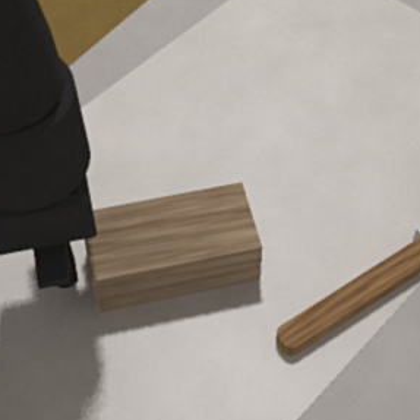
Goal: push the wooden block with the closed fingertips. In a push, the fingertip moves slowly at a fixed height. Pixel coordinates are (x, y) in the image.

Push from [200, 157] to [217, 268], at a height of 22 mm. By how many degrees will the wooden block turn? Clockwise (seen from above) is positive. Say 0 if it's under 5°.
50
